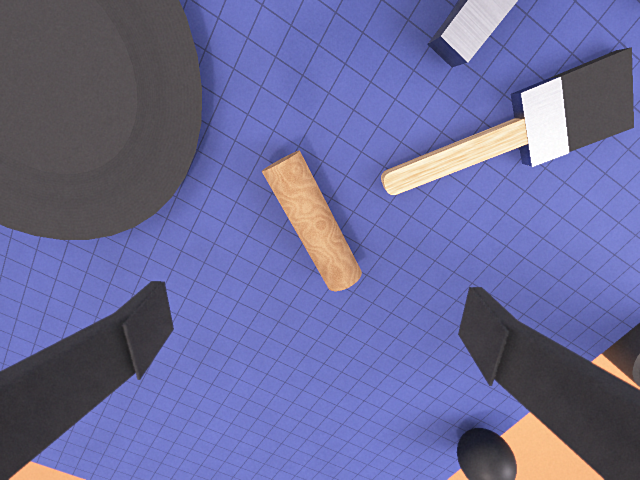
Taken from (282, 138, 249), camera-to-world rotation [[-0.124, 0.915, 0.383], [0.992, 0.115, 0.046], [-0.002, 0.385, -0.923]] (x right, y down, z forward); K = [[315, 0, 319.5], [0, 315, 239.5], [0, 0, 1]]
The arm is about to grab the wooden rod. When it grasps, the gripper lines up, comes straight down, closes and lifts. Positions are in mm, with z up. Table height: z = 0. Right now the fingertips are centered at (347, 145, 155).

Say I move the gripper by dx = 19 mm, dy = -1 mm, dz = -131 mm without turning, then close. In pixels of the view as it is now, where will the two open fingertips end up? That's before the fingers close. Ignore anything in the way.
(245, 226) and (382, 229)

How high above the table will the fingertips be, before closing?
24 mm

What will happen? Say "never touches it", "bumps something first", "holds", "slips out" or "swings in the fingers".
slips out
